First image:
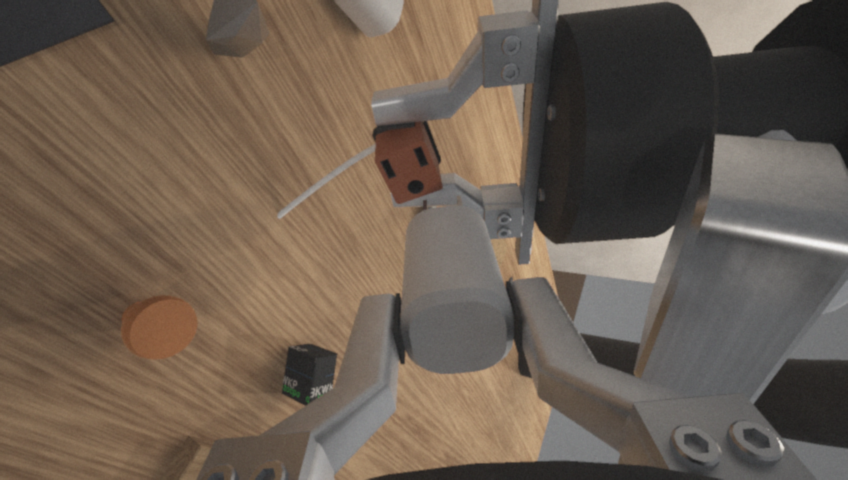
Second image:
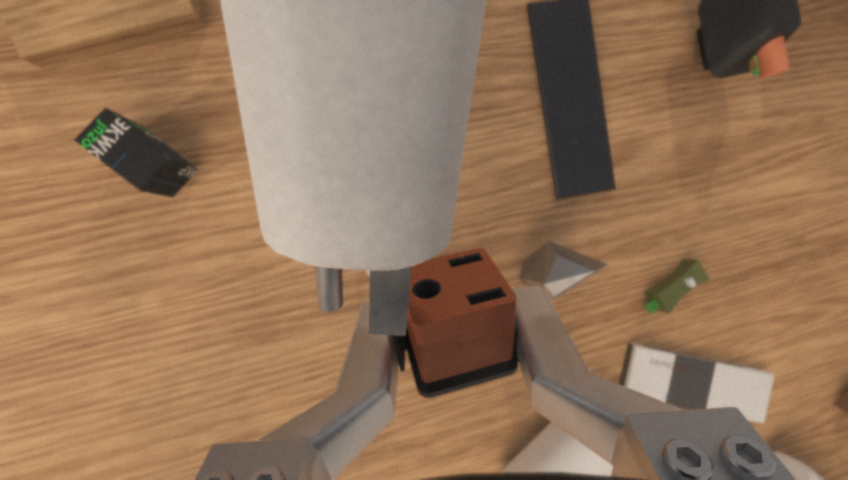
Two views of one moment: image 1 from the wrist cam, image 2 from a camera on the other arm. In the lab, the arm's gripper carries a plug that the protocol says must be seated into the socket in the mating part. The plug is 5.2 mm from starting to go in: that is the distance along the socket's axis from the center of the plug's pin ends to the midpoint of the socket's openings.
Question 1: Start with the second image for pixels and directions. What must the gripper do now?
Tilt the plug's back end 11° left, pivoting on its tip. Twist it 13° counterclockwise, as seen from its back end. Shift the plug 18.7 mm right and 8.4 mm away from the camera. Then push it straight in.
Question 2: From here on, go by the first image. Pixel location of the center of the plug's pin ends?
[443, 216]
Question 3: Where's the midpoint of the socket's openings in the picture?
[409, 174]
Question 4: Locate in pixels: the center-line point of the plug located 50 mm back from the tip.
[453, 300]
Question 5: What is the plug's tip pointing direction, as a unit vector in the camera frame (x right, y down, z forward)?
[-0.01, -0.52, 0.85]
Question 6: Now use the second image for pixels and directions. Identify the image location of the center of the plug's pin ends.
[362, 306]
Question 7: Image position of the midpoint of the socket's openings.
[452, 282]
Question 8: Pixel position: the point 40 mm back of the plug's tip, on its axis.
[361, 78]
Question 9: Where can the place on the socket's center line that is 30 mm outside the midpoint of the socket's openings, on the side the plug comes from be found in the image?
[444, 150]
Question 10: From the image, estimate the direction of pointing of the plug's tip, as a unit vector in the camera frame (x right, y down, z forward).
[-0.09, 0.83, 0.55]
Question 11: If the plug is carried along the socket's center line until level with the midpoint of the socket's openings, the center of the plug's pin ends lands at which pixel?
[367, 325]
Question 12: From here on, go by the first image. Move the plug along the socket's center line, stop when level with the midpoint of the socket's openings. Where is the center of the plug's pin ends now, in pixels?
[442, 208]
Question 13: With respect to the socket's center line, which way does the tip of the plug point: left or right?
Right
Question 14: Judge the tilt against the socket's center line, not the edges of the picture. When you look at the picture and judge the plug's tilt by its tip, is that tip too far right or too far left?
The tip is too far right.
